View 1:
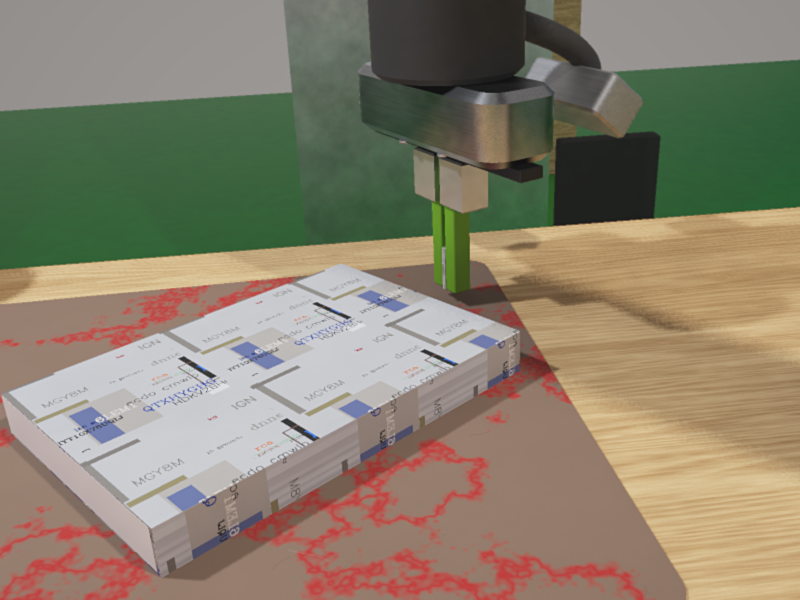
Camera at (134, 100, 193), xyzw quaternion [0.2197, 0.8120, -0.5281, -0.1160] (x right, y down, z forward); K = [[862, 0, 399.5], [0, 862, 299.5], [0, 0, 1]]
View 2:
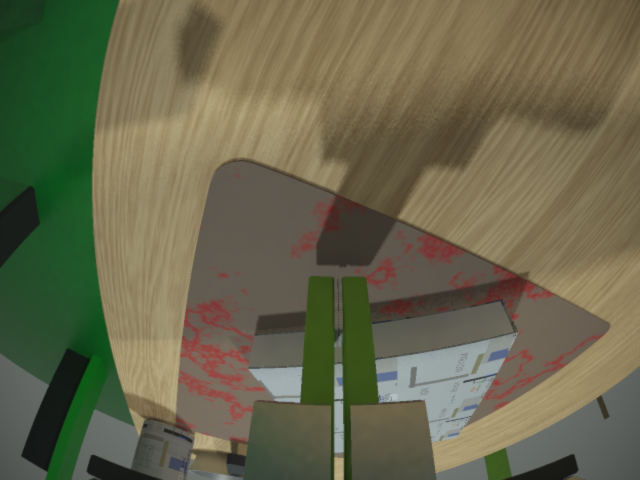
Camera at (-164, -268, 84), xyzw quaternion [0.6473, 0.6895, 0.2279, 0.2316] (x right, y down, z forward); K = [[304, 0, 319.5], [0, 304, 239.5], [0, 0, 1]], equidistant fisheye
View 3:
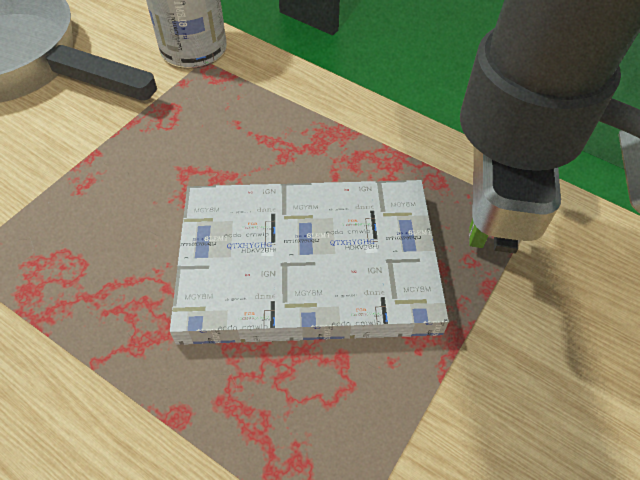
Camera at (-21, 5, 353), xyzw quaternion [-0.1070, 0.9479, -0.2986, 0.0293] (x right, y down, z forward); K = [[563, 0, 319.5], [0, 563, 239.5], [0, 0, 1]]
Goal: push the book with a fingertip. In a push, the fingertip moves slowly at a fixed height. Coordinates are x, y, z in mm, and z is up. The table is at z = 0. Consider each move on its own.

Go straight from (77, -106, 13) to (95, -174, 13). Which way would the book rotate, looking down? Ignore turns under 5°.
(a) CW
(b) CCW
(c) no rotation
a

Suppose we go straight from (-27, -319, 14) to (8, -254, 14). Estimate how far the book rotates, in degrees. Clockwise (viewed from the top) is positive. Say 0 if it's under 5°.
13

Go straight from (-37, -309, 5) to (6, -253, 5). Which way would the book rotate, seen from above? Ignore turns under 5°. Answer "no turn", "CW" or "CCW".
CW

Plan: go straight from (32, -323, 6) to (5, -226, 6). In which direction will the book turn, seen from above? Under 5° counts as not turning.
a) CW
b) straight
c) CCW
a

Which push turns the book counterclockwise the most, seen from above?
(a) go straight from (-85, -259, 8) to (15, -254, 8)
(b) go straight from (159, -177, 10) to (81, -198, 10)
(a)

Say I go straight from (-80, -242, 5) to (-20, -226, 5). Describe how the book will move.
It slides along with almost no turn.

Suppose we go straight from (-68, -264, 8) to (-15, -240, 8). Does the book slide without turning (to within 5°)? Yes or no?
Yes

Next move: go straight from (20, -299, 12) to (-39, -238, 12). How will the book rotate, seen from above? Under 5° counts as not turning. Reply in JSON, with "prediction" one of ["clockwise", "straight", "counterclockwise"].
{"prediction": "clockwise"}

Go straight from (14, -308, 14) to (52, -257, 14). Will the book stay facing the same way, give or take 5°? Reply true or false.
false

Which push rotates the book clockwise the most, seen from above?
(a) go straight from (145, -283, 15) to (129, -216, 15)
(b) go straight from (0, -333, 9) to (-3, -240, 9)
(b)
